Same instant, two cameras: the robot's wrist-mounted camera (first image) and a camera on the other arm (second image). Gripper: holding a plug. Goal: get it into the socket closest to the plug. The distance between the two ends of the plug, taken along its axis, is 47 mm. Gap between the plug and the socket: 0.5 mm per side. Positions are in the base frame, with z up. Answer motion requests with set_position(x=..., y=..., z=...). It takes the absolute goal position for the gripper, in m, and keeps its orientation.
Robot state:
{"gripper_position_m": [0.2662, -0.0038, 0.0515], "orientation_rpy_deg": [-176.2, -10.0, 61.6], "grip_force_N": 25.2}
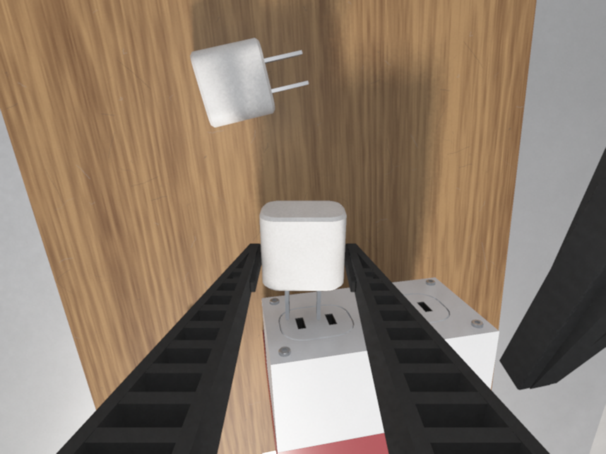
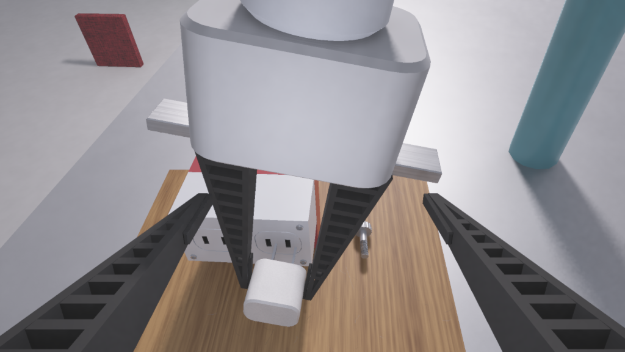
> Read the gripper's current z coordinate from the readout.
0.0515 m
